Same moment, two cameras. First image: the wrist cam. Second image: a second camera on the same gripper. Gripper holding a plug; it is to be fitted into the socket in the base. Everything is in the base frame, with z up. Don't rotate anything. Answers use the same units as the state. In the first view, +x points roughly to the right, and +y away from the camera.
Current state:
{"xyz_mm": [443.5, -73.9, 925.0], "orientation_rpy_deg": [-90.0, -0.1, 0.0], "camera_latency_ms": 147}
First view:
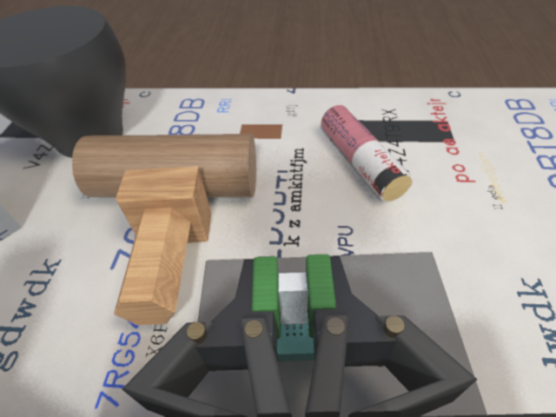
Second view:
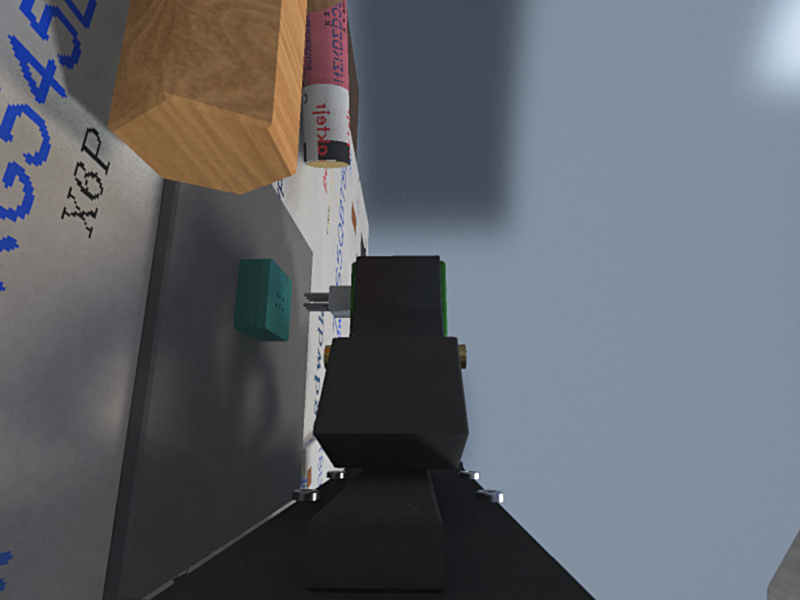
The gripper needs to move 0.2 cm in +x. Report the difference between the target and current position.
[2.0, 0.0, 0.0]
